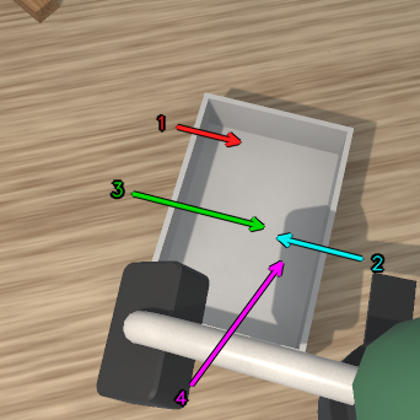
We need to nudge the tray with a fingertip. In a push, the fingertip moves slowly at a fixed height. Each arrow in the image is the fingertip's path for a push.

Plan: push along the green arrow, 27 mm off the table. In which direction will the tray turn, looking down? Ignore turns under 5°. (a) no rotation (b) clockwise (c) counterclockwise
a
